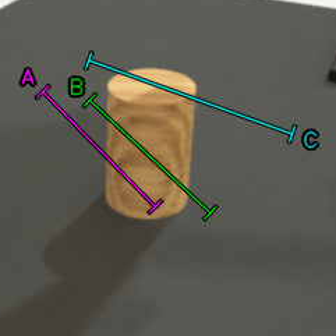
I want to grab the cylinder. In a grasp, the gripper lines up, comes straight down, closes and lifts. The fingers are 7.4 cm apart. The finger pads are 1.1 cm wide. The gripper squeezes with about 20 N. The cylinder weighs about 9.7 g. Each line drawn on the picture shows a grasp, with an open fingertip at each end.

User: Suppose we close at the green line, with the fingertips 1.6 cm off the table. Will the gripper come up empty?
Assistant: No
